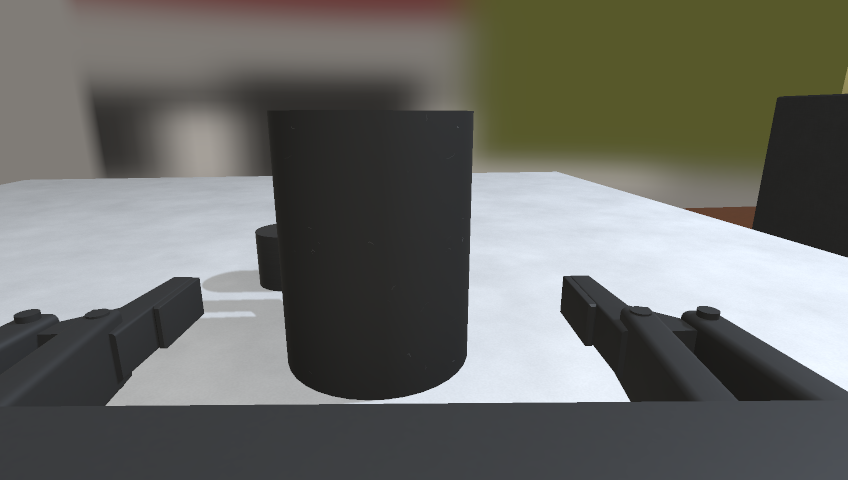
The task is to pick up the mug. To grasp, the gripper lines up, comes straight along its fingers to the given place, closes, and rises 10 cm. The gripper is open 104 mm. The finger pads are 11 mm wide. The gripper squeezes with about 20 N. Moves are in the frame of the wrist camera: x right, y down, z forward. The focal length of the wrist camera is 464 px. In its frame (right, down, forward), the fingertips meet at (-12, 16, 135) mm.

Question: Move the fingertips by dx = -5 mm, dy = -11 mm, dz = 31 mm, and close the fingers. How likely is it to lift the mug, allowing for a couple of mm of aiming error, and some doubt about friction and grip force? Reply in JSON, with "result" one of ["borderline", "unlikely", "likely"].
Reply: {"result": "likely"}

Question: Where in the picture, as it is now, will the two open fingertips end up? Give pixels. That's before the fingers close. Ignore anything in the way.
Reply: (230, 255) and (522, 254)

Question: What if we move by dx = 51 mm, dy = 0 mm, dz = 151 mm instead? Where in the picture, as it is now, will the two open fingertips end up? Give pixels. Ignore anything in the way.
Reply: (403, 266) and (571, 265)

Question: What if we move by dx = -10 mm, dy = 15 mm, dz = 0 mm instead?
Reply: (166, 347) and (525, 345)

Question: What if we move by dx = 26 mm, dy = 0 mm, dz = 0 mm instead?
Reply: (291, 295) and (648, 293)

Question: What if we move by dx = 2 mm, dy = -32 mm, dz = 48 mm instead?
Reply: (264, 199) and (529, 198)
